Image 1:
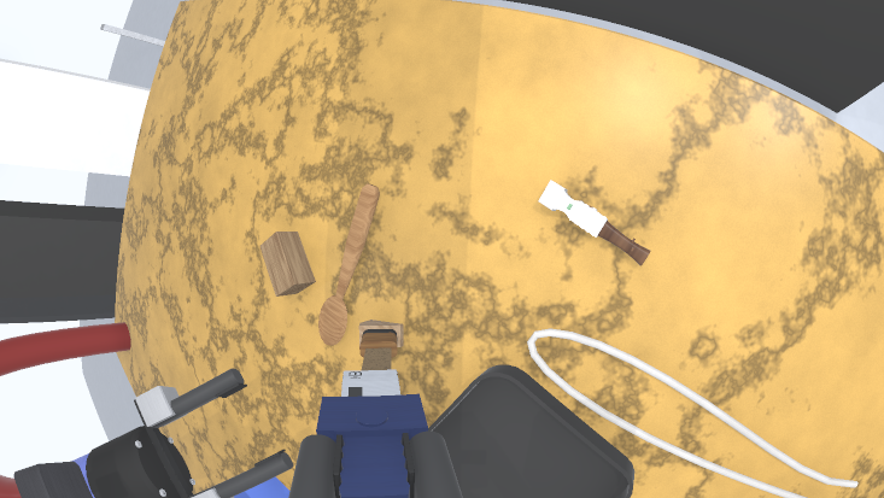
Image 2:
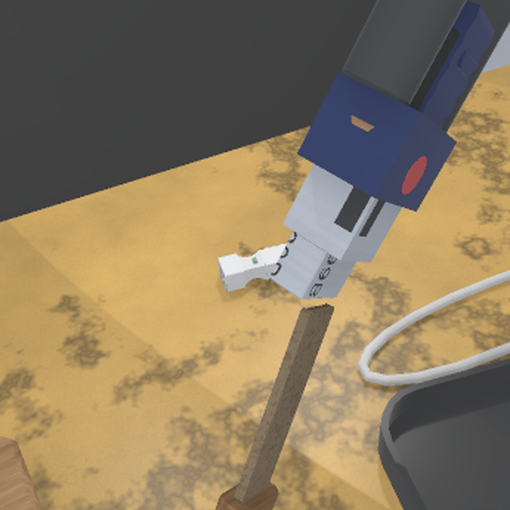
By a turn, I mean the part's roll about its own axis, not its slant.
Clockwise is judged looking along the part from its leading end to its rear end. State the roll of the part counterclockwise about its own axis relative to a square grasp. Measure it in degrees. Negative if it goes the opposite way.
0
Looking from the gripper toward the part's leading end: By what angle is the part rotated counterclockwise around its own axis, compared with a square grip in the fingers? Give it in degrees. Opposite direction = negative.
0
